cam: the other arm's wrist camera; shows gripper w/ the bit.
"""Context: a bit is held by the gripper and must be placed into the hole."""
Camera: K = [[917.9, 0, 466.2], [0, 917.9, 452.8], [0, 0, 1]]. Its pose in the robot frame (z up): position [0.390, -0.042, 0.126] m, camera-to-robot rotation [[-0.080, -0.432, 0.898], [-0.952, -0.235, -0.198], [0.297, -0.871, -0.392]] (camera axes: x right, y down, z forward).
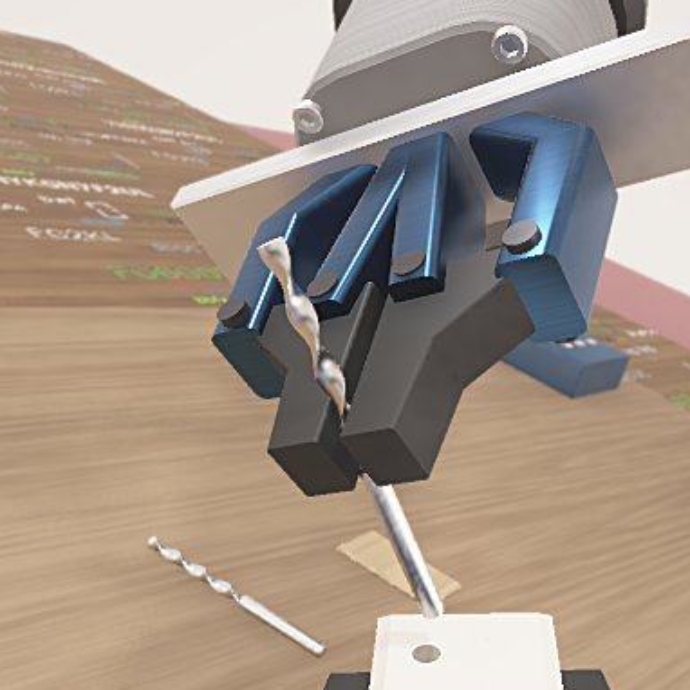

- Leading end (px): (434, 612)
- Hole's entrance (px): (426, 653)
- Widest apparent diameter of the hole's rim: 29 px
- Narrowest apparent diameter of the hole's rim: 18 px
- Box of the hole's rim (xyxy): [411, 644, 440, 663]
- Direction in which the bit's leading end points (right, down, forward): [0.33, 0.85, 0.42]
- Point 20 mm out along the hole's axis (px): (421, 523)
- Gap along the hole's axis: 5 mm
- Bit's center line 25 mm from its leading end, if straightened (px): (429, 441)
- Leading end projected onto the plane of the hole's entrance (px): (435, 642)
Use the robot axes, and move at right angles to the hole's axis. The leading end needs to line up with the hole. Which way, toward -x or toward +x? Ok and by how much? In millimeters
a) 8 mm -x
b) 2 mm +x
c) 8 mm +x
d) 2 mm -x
d
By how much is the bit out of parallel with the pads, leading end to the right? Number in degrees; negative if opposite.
0
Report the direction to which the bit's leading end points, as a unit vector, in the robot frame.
[-0.01, -0.60, -0.80]
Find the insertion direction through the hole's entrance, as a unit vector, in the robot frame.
[0.02, -0.31, -0.95]
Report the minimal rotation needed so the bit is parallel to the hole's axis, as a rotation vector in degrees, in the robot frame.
[19, -2, 1]
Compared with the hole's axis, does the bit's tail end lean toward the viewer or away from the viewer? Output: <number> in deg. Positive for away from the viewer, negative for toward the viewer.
1
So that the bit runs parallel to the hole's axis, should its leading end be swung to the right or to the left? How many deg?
19° left
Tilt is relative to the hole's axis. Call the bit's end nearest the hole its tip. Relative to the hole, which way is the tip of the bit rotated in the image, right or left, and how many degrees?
Right, 19 degrees
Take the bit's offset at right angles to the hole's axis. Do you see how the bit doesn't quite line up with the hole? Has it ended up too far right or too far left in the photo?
It's ended up too far right.
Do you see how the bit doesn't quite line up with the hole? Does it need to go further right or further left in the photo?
It needs to go further left.
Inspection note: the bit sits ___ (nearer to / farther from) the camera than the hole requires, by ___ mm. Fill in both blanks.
Farther from, 2 mm
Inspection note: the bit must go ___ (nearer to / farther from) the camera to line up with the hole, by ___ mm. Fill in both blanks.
Nearer to, 2 mm
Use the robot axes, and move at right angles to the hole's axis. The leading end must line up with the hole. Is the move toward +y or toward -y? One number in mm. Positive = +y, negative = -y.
1
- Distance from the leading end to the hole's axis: 3 mm
